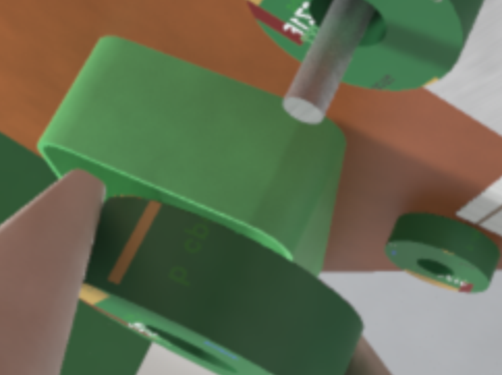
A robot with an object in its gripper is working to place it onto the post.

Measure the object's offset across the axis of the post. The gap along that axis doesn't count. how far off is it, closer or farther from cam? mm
closer, 12.9 mm

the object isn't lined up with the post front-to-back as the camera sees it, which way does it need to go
back, away from the camera

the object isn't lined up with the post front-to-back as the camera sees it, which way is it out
forward, toward the camera

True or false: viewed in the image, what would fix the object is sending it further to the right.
False

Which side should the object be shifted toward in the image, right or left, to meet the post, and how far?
Left, 1.0 mm
